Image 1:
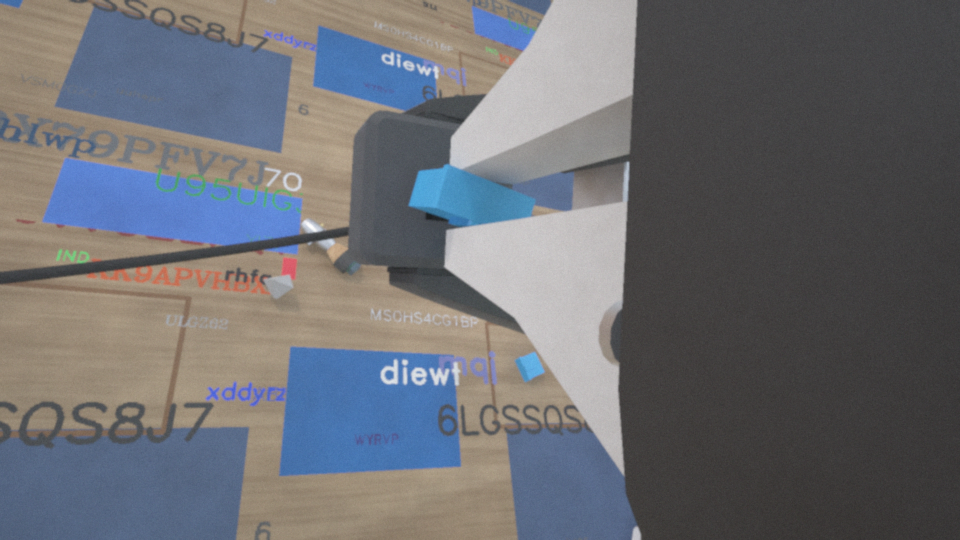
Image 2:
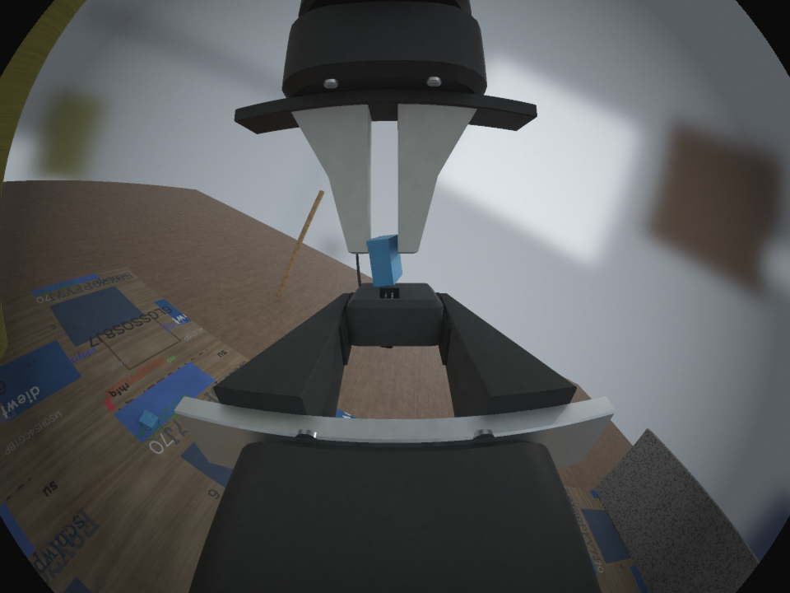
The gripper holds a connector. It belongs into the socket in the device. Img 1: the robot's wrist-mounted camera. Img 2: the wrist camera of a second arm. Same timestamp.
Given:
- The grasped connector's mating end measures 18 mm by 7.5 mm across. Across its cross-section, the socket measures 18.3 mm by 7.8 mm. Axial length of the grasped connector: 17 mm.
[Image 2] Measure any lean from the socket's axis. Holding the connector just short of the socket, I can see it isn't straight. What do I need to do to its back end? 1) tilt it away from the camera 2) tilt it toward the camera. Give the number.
1
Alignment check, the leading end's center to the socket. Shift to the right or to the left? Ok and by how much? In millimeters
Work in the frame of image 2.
left, 0.2 mm
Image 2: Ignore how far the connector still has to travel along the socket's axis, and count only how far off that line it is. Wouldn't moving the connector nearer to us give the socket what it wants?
Yes
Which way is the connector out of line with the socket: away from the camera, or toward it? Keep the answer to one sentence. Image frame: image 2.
It is out of line away from the camera.
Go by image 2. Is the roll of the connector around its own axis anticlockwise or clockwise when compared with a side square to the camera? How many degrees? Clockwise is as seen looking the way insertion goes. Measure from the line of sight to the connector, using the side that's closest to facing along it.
clockwise, 14°
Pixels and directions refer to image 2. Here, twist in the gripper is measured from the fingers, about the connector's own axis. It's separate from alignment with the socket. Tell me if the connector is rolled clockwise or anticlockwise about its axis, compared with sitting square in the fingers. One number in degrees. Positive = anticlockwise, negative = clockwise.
-12
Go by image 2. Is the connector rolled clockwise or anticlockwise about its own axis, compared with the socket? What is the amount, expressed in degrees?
clockwise, 12°
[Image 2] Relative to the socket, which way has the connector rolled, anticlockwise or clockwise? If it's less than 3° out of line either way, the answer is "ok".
clockwise
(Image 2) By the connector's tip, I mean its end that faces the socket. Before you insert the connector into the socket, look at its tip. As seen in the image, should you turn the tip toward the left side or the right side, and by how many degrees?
The left side, 7 degrees
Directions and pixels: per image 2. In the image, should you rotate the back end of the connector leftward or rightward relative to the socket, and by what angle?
Rightward, 7°
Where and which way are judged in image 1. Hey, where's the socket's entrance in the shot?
[464, 206]
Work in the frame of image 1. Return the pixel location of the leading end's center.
[451, 202]
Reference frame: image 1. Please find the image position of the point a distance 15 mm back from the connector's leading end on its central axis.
[483, 203]
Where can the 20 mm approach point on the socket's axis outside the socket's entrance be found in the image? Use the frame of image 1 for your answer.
[505, 195]
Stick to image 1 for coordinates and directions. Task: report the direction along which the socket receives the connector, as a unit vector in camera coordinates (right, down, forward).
[-0.42, -0.01, 0.91]
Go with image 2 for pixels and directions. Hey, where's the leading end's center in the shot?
[389, 280]
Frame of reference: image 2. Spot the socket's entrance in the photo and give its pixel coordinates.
[388, 292]
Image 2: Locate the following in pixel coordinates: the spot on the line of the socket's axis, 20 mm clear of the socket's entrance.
[388, 239]
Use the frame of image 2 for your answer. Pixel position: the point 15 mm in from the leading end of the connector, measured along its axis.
[384, 242]
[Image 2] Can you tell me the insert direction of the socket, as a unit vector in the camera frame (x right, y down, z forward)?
[0.00, 0.97, 0.23]
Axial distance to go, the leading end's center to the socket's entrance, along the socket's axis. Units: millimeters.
3.7 mm
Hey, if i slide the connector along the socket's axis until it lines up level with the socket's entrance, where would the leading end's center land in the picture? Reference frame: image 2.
[389, 290]
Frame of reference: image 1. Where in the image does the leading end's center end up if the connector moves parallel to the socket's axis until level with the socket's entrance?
[444, 203]
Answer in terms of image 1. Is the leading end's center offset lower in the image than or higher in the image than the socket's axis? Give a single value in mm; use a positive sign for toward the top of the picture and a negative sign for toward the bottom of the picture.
+1.7
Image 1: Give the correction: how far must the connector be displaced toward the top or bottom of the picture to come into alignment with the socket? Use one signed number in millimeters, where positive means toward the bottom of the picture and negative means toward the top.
+1.7 mm
